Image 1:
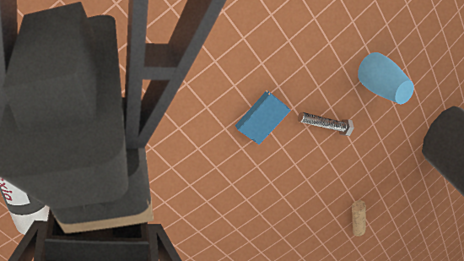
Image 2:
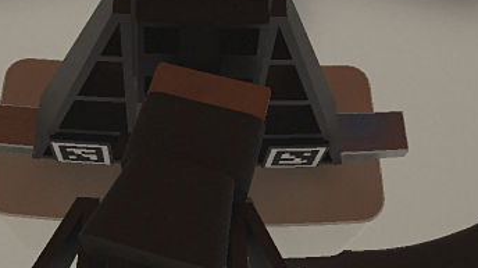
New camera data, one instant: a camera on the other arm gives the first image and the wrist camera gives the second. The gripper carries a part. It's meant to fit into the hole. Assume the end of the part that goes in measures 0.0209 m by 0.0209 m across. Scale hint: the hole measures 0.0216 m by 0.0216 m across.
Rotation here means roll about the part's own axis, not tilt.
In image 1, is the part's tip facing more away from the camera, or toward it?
away

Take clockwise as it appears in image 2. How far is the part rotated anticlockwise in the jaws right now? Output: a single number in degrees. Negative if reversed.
2
